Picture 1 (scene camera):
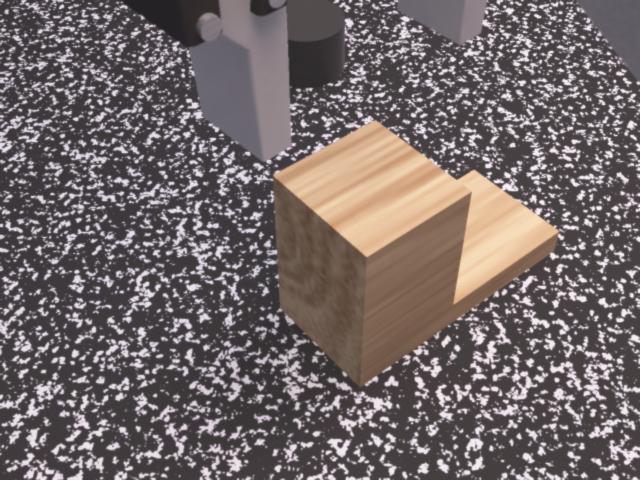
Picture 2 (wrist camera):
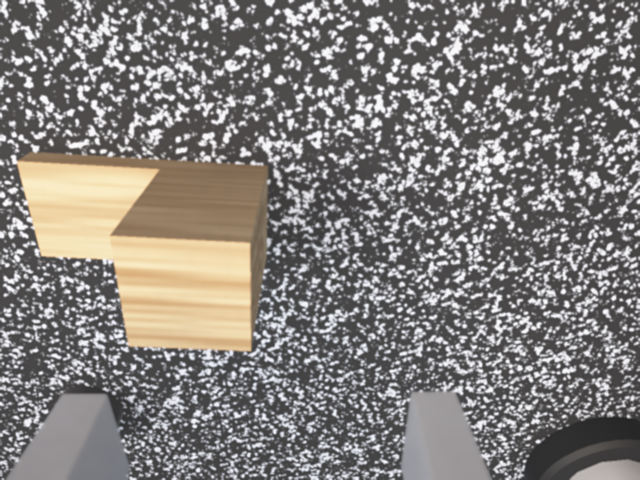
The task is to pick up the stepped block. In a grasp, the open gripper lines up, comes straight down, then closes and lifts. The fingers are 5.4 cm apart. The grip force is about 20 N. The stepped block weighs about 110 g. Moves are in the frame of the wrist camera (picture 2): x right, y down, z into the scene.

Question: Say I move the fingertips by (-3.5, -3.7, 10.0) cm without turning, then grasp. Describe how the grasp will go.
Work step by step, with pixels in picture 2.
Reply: Open fingertips: (136, 239) and (272, 239)
Their height above the table: 3.7 cm
Way in: clear.
The fingers overlap it by 3.2 cm from their tips.
Width at the pads: 4.5 cm
Once gripped, the pads press on it head-on.
Weight: about 110 g
Center of mass: (184, 239), 1.2 cm horizontally from the middle of where it's gripped
The pads can hold that.
Answer: It's held firmly, and lifts cleanly.
